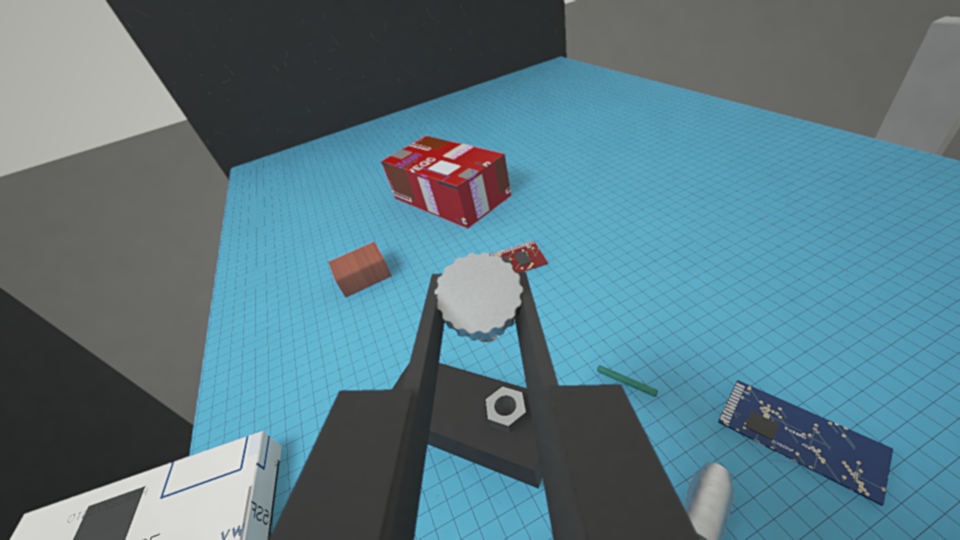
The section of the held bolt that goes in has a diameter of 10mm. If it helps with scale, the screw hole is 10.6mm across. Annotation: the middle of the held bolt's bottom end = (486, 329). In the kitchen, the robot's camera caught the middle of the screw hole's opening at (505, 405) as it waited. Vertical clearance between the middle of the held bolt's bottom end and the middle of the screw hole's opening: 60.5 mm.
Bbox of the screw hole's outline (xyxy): [494, 395, 516, 416]
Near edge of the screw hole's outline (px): (508, 415)
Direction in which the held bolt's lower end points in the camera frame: [0.06, 0.44, 0.90]
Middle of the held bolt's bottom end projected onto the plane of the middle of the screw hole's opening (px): (510, 415)
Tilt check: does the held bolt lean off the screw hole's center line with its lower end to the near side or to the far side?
Far side
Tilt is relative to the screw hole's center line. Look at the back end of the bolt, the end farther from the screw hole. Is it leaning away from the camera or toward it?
Toward it
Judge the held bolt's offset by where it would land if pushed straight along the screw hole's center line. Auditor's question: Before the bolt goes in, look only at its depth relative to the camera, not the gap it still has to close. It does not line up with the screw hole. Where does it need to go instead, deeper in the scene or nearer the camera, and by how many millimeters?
Deeper in the scene, 5.3 mm
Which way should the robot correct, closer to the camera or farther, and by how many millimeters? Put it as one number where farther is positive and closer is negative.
+5.3 mm
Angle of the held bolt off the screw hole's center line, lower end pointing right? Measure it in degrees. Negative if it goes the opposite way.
-1
